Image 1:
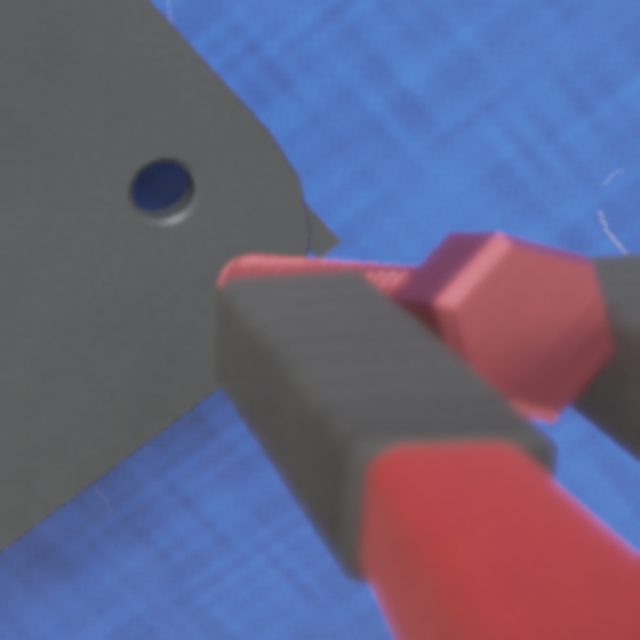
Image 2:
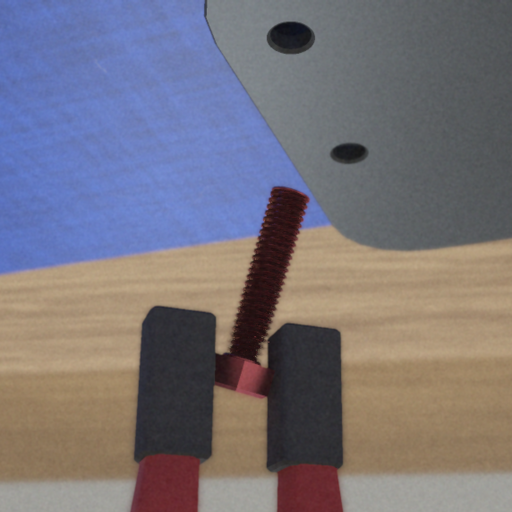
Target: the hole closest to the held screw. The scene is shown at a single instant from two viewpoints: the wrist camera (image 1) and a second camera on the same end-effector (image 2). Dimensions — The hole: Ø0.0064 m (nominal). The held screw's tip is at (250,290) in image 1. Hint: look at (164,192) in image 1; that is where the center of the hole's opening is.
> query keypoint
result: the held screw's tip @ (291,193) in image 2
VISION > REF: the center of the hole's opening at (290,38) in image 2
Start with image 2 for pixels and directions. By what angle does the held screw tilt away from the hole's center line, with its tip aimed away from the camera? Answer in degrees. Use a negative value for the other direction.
-14

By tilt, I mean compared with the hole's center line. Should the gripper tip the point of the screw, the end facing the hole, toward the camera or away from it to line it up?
Away from it

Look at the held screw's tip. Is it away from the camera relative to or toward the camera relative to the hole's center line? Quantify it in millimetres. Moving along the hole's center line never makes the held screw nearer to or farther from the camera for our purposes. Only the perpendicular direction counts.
away, 0.6 mm

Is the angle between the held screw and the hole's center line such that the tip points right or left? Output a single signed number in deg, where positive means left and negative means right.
-16
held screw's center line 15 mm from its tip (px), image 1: (366,306)
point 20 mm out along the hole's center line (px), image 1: (227,265)
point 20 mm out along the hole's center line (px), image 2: (290,152)
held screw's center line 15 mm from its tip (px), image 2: (261,292)
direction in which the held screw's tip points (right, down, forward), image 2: [0.28, -0.96, 0.07]
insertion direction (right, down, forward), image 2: [0.00, -0.95, 0.32]
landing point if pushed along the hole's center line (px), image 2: (291,40)
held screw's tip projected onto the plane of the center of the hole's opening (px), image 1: (162,187)
